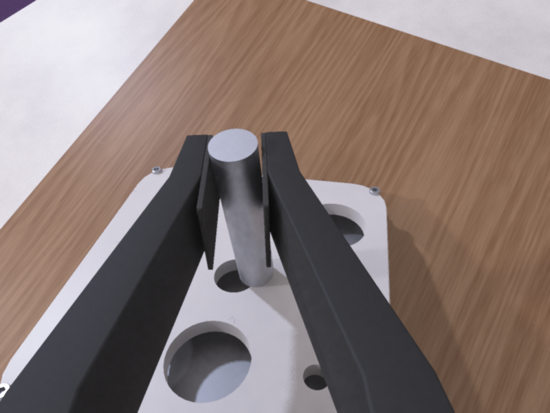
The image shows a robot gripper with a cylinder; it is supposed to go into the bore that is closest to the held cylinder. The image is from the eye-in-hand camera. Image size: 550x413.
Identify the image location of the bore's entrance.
(235,275)
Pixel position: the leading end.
(256,271)
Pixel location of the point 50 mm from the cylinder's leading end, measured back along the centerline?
(239,180)
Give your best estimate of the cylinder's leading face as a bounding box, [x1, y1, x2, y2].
[239, 257, 273, 287]
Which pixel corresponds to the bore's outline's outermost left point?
(213,277)
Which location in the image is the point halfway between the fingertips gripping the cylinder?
(239,163)
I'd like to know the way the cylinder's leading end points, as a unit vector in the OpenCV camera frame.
[0.07, 0.66, 0.75]
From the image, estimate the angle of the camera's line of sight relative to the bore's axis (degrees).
41°
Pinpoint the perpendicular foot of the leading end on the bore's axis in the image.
(235,273)
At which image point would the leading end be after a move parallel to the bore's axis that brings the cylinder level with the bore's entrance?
(256,273)
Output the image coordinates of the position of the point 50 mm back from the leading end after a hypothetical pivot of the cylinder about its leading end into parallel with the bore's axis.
(248,164)
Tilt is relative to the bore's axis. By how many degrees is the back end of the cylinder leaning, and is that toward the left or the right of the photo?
4°, toward the left.
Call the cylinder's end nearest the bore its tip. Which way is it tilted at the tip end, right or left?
right
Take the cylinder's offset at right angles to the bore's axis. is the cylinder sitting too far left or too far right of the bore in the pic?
too far right
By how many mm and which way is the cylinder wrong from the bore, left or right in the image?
8 mm right
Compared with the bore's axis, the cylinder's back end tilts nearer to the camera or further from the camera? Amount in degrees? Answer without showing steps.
nearer, 8°
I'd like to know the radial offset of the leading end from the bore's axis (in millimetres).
8 mm
